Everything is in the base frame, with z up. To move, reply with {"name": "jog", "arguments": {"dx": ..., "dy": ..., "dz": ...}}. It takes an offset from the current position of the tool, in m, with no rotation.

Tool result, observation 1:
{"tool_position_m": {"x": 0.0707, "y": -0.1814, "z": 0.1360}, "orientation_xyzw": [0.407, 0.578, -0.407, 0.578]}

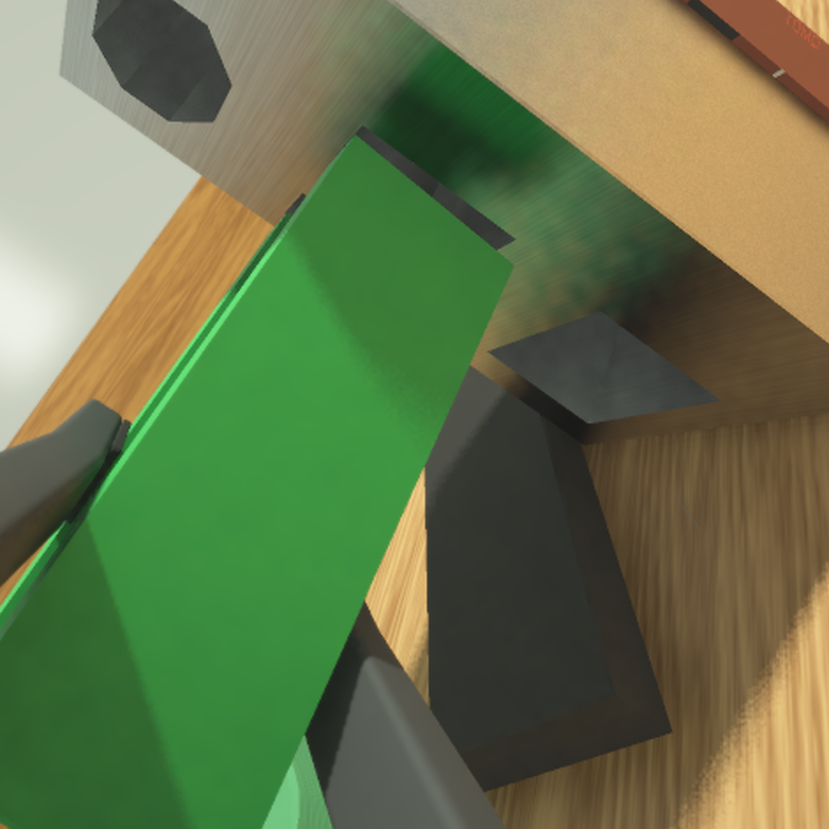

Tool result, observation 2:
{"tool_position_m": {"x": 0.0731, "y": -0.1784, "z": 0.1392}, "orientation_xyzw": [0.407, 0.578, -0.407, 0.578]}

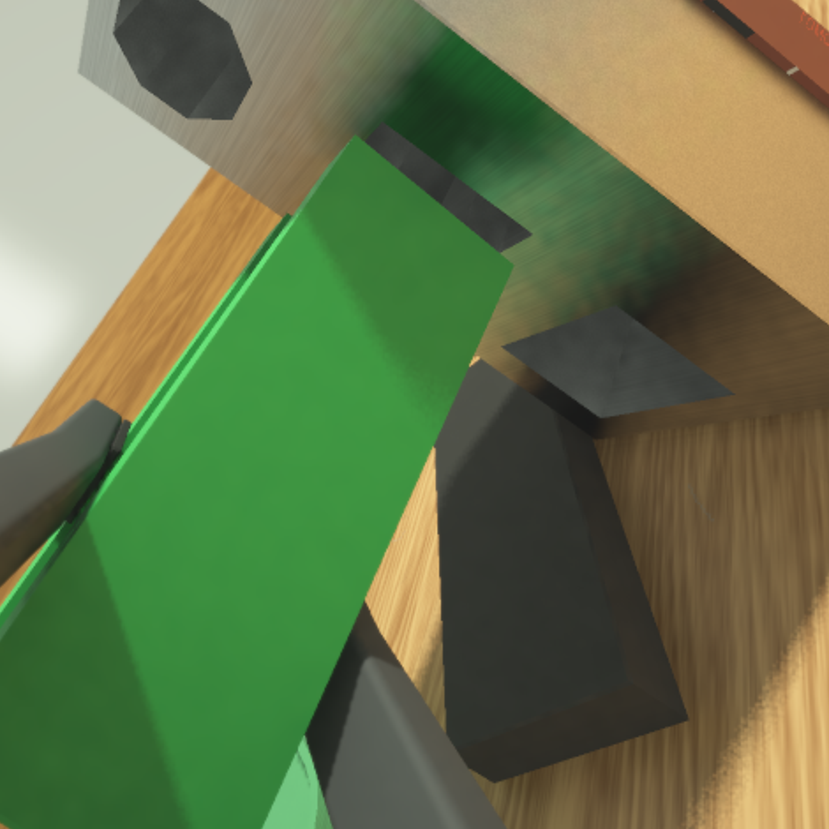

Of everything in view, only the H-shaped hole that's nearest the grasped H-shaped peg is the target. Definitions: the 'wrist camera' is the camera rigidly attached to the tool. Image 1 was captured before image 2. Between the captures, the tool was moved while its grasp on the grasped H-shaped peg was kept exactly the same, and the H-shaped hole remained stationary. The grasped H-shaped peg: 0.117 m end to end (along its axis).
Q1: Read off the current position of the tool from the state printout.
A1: {"x": 0.0731, "y": -0.1784, "z": 0.1392}
